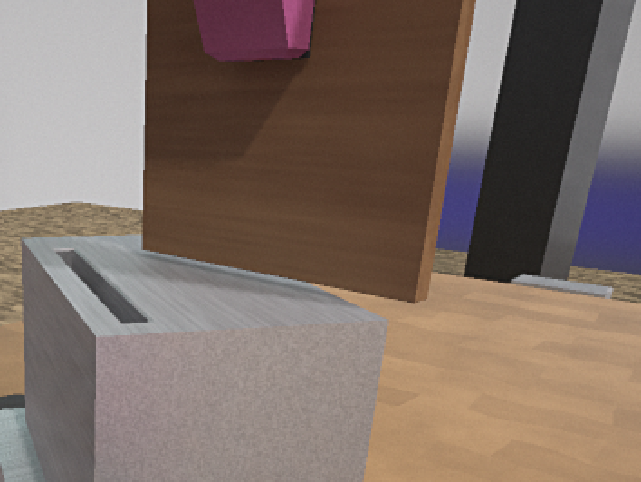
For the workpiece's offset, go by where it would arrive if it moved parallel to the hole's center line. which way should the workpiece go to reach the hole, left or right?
left
